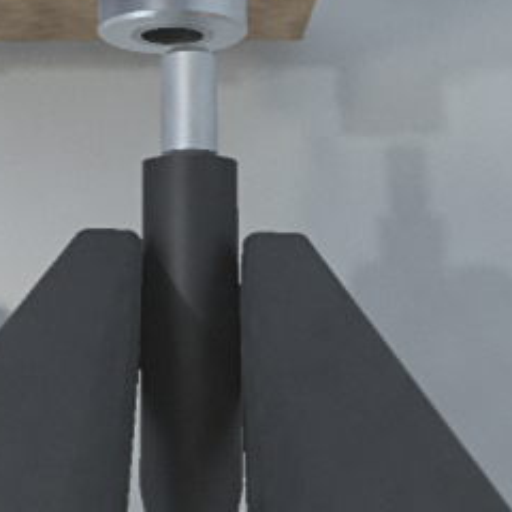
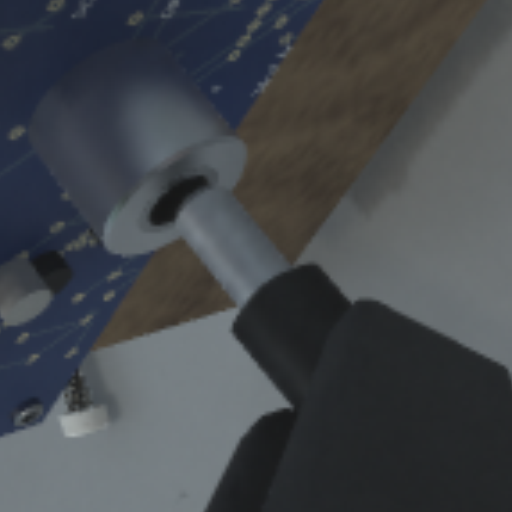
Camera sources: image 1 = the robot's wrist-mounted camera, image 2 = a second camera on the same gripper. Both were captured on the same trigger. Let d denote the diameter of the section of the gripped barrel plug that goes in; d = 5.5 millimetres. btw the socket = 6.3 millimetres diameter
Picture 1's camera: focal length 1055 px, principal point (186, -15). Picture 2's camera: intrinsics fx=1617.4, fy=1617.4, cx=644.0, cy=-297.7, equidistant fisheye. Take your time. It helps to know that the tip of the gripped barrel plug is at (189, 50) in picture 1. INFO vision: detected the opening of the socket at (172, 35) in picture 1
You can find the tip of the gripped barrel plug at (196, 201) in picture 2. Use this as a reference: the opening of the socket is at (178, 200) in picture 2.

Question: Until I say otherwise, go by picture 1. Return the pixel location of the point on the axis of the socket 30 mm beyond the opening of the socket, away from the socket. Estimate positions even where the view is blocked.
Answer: (172, 357)

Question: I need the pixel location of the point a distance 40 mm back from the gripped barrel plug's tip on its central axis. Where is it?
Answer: (191, 500)

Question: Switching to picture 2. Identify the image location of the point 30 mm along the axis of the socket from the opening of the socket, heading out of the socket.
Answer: (407, 475)

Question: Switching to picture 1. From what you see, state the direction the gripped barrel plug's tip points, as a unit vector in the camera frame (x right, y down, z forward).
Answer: [0.00, -0.95, 0.32]

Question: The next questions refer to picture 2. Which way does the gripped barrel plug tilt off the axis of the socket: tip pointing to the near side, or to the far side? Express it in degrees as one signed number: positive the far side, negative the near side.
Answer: 0

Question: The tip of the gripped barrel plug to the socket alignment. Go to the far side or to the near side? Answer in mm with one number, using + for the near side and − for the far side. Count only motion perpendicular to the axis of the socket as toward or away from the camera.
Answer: -1

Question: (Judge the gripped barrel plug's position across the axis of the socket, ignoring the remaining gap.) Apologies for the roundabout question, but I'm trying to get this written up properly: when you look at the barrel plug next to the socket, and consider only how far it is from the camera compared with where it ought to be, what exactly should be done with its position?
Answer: Move it farther from the camera

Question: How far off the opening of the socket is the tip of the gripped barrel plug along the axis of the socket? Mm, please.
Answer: 2 mm

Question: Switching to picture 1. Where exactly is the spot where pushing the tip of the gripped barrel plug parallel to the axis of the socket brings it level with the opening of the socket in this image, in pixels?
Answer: (189, 35)

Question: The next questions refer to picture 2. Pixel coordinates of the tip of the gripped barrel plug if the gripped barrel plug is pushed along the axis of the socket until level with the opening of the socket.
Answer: (185, 187)

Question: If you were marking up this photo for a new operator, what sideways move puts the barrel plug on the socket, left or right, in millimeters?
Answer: Left, 1 mm

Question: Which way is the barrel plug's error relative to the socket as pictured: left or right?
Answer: Right
